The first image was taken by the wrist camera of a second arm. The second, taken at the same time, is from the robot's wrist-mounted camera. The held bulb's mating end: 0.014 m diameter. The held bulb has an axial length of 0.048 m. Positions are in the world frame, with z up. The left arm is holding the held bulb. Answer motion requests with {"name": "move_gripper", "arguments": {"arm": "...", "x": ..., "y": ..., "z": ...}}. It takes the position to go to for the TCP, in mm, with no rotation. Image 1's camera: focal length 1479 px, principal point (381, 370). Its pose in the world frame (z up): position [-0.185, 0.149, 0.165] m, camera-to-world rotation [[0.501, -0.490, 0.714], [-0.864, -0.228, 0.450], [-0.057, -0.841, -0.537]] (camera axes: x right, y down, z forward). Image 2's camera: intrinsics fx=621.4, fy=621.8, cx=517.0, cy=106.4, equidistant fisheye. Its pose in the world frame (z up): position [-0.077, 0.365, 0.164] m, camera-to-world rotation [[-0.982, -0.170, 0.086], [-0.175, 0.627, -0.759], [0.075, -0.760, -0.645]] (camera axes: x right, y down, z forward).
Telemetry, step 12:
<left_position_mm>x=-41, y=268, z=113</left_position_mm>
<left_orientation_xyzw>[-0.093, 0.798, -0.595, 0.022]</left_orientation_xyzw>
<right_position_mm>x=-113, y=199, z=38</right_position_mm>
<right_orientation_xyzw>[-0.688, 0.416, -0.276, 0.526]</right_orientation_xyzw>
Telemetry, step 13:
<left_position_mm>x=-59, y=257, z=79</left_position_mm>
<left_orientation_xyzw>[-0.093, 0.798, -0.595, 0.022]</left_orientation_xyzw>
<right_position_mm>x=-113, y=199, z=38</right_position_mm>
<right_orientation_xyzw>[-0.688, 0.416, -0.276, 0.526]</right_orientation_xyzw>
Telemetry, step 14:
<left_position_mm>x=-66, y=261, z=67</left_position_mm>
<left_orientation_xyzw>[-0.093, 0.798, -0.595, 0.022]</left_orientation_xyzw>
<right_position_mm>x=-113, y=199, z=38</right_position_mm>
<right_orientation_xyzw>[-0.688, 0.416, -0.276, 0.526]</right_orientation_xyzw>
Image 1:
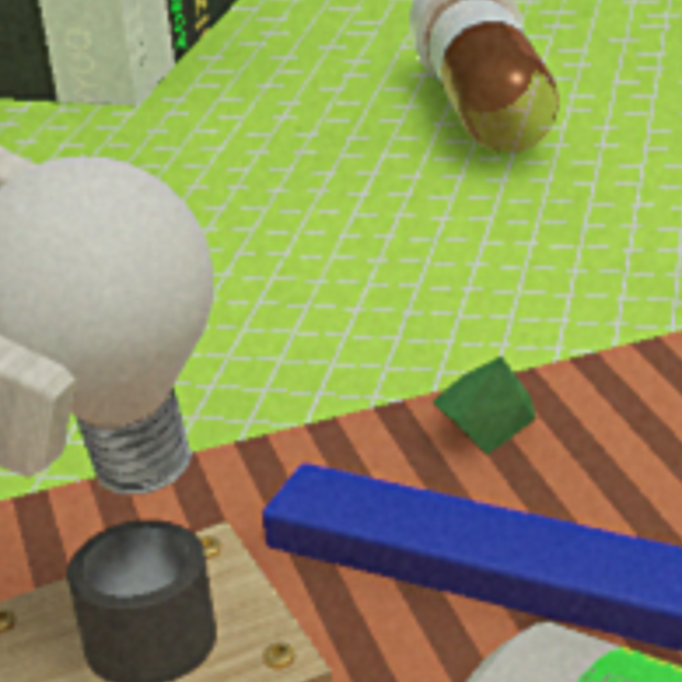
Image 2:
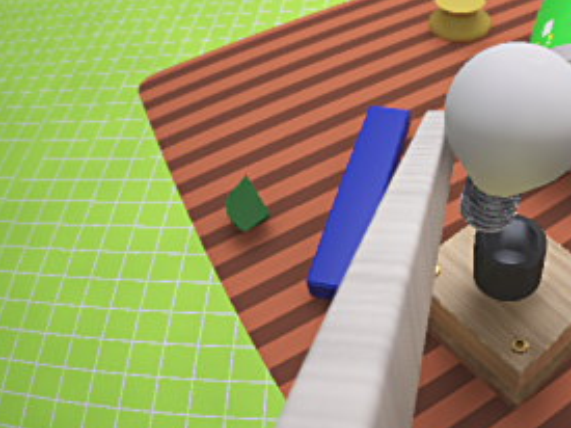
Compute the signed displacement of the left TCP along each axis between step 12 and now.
x=-25, y=-7, z=-46

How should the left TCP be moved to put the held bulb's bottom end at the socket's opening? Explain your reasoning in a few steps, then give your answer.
Now at x=-66, y=261, z=67
Move by x=-7, y=-2, z=-12
x: -66 - 7 = -73
y: 261 - 2 = 259
z: 67 - 12 = 55
=> {"name": "move_gripper", "arguments": {"arm": "left", "x": -73, "y": 259, "z": 55}}

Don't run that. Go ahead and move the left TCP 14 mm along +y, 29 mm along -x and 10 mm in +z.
{"name": "move_gripper", "arguments": {"arm": "left", "x": -95, "y": 275, "z": 77}}

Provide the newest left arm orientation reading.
[-0.093, 0.798, -0.595, 0.022]
